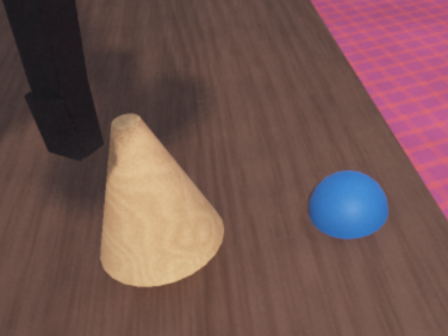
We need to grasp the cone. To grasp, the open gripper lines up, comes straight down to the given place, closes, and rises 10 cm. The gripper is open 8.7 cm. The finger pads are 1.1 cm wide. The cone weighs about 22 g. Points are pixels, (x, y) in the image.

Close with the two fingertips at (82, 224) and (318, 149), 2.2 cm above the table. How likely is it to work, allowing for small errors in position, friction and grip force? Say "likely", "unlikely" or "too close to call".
likely
